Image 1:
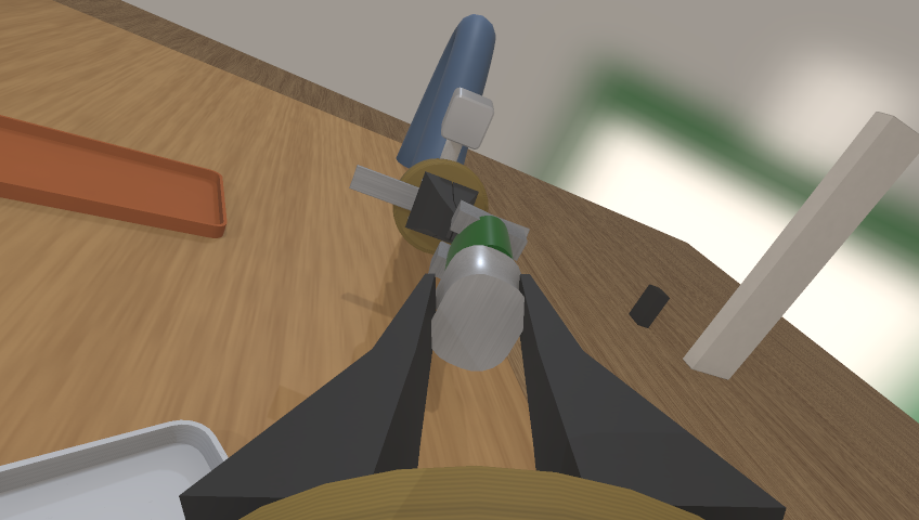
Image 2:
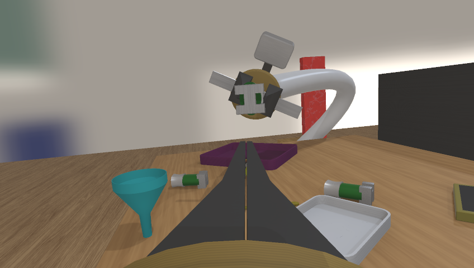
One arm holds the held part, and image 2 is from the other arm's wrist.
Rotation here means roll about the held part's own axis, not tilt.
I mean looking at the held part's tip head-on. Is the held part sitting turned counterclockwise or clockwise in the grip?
counterclockwise
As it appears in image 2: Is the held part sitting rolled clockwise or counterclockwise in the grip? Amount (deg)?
counterclockwise, 26°
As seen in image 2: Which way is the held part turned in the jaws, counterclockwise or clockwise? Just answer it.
counterclockwise
